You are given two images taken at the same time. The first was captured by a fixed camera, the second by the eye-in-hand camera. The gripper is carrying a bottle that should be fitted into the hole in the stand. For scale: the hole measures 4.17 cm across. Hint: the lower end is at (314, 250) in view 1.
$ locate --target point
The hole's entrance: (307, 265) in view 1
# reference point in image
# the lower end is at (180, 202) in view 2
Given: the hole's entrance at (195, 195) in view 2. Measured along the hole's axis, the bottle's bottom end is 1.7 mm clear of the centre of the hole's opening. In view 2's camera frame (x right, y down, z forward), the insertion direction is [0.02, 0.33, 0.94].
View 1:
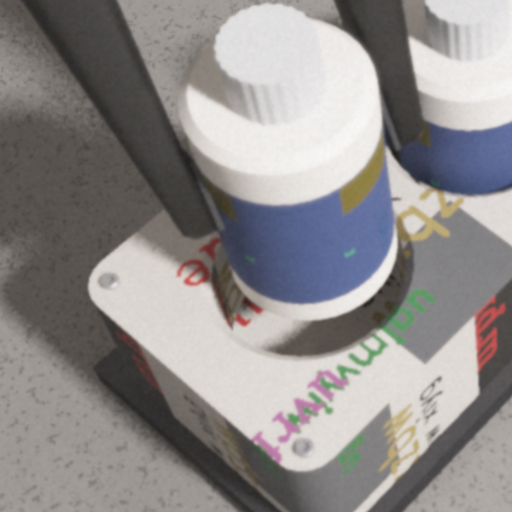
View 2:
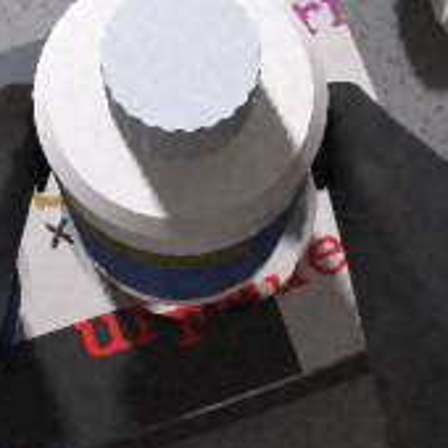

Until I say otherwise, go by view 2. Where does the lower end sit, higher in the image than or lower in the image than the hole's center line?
Lower

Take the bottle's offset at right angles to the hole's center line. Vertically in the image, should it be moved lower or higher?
Higher

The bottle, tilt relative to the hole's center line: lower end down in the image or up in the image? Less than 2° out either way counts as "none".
none
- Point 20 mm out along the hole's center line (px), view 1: (294, 215)
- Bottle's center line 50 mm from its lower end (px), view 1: (283, 114)
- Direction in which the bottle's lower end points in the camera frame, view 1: [-0.03, 0.53, 0.84]
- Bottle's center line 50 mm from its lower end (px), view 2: (180, 111)
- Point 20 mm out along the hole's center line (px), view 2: (197, 167)
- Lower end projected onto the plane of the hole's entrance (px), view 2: (180, 204)
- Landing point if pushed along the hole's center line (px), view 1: (315, 254)

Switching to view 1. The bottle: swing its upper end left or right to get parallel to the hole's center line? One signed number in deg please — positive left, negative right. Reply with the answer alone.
0

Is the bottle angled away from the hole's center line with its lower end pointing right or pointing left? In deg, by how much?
0°

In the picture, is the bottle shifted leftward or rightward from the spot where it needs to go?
It's shifted rightward.

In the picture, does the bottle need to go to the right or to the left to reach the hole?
It needs to go to the left.
